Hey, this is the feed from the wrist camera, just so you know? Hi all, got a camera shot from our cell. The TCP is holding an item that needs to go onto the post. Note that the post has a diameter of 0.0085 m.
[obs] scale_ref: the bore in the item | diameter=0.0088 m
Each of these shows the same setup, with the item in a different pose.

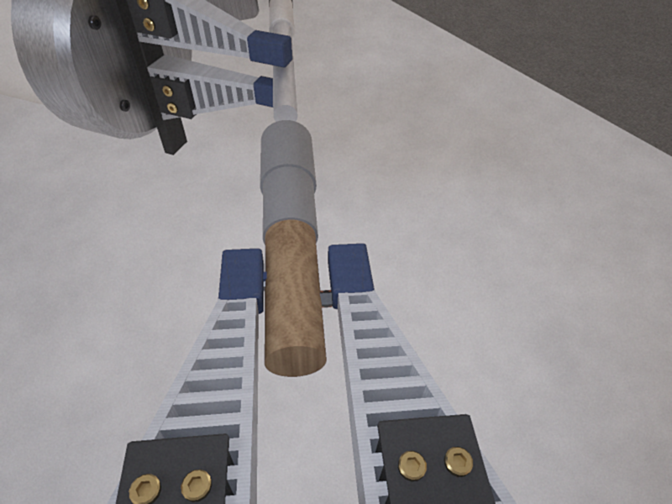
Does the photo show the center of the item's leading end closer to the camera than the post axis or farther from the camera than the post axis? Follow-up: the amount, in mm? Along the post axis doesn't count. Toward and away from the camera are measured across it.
0.0 mm

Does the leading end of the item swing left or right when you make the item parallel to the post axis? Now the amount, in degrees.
0°
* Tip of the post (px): (285, 115)
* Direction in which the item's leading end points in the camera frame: [-0.10, -0.75, 0.66]
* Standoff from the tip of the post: 15.5 mm

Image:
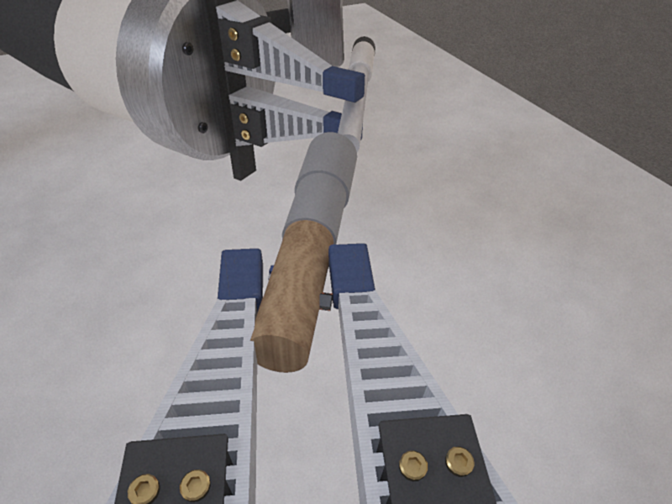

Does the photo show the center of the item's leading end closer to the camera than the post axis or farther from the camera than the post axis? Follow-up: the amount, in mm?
Closer, 0.4 mm

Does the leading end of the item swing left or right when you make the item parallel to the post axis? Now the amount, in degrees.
Left, 2°
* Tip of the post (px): (347, 145)
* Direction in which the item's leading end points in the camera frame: [0.14, -0.68, 0.72]
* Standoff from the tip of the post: 9.0 mm

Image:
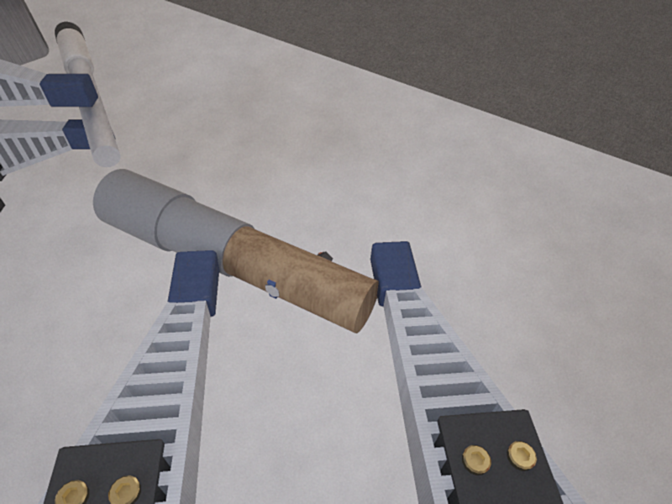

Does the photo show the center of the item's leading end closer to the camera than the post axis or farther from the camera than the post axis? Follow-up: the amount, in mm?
Closer, 5.5 mm

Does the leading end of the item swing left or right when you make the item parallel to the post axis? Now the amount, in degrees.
Right, 34°
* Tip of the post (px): (106, 156)
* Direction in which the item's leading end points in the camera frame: [-0.88, -0.36, 0.32]
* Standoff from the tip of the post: 29.5 mm

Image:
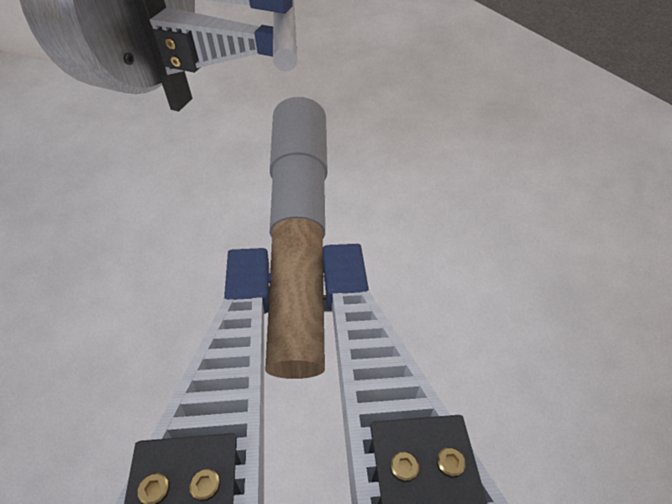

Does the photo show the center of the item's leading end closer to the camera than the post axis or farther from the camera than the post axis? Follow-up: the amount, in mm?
Farther, 2.3 mm

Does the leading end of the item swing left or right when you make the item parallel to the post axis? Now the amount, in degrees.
Left, 3°
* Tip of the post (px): (285, 60)
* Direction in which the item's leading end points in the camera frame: [-0.03, -0.86, 0.52]
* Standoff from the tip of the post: 30.8 mm

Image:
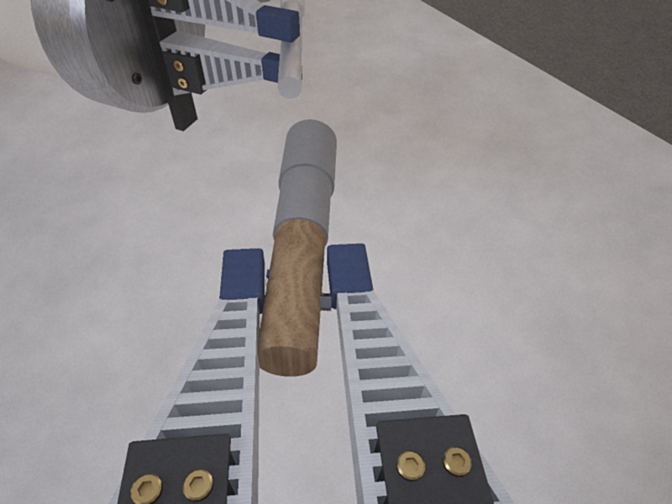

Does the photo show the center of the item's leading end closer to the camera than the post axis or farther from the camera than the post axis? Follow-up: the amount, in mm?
Farther, 4.4 mm

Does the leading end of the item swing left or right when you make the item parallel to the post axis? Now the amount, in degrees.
Left, 5°
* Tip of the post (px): (289, 87)
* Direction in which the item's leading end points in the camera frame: [0.03, -0.75, 0.66]
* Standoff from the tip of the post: 25.6 mm

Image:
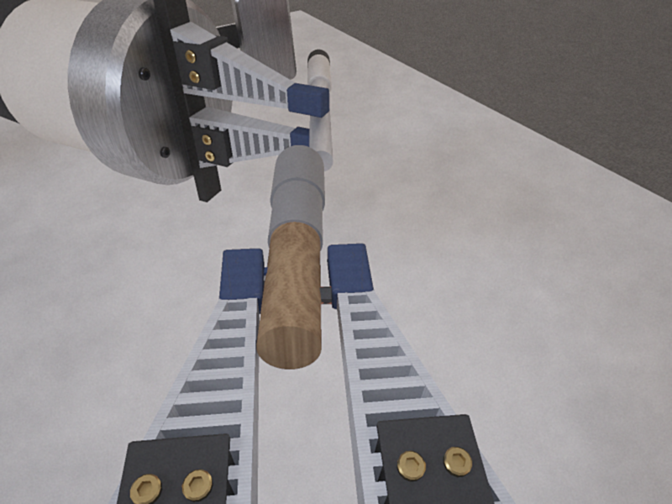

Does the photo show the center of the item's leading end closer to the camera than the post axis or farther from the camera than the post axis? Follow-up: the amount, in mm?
Closer, 0.6 mm

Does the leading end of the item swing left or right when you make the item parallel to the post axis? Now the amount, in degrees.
0°
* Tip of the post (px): (321, 161)
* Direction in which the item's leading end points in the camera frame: [-0.04, -0.61, 0.79]
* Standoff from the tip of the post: 5.4 mm

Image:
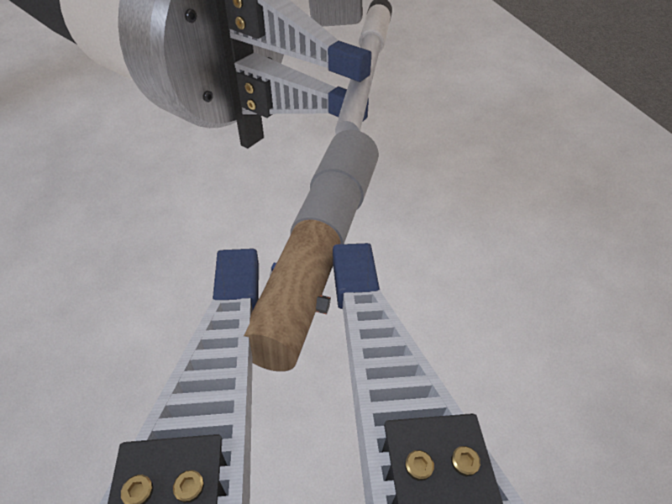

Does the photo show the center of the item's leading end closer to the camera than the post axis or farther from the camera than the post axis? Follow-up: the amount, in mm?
Farther, 0.7 mm

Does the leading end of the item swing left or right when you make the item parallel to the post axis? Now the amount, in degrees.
Left, 6°
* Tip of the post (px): (347, 131)
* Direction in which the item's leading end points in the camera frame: [0.26, -0.69, 0.68]
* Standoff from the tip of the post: 8.9 mm

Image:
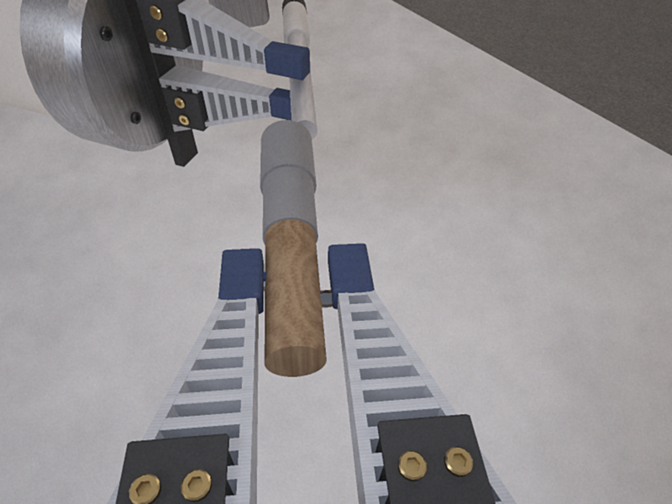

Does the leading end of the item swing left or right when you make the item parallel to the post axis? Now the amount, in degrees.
0°
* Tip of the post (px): (304, 131)
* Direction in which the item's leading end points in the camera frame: [-0.10, -0.75, 0.66]
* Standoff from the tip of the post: 5.6 mm
